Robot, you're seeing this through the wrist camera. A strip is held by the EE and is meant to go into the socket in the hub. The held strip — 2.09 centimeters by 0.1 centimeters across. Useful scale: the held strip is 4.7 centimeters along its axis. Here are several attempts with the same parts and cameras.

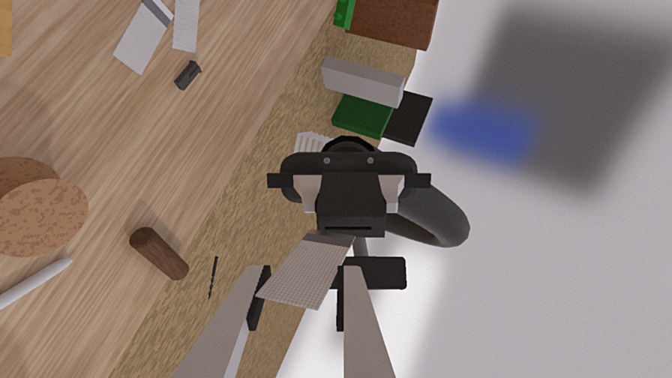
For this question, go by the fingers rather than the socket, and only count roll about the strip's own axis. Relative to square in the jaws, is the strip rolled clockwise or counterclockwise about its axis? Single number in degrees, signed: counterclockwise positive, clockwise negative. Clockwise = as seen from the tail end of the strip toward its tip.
-1
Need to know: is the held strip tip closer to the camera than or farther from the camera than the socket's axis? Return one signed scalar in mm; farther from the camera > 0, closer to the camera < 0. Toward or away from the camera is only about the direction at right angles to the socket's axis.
-1
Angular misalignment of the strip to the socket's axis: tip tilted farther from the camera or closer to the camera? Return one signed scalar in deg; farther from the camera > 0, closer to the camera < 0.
8
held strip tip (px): (332, 233)
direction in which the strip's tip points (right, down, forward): [0.29, -0.33, 0.90]

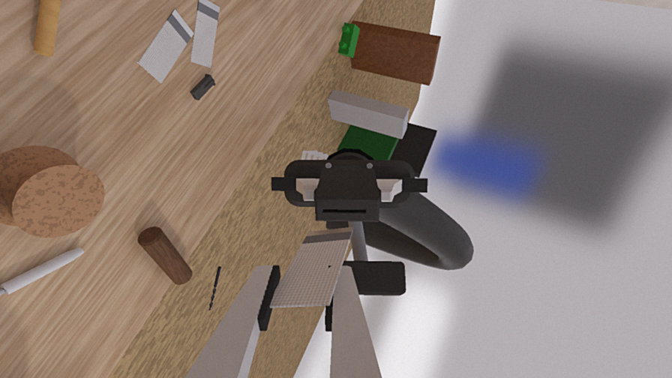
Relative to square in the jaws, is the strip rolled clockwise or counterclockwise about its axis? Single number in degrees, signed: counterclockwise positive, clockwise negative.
13
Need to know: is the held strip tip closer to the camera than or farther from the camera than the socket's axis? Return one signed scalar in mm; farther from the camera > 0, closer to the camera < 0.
2
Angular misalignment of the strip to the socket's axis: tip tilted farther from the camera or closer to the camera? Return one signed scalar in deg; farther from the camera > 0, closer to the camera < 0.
-1
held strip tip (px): (330, 230)
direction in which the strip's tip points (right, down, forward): [0.20, -0.38, 0.90]

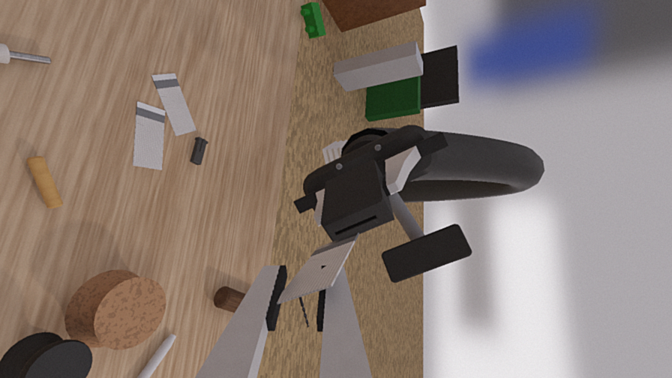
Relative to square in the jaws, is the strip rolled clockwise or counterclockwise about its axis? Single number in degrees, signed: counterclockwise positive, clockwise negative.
25
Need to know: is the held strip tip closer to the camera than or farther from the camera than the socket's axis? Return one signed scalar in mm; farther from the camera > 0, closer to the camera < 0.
2
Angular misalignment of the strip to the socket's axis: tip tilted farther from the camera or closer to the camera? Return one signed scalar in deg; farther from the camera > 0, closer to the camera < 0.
17
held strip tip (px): (338, 240)
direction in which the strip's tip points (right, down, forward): [0.23, -0.20, 0.95]

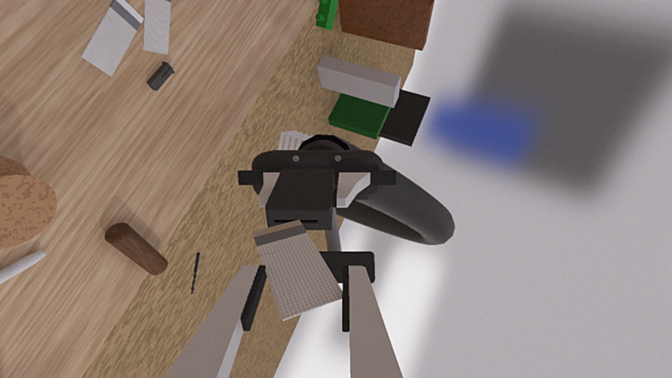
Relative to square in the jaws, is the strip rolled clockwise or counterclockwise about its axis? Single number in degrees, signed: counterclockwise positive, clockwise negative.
0
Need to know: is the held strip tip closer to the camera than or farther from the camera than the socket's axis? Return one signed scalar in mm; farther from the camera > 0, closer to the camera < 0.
-6
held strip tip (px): (276, 226)
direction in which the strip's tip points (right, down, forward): [-0.42, -0.45, 0.78]
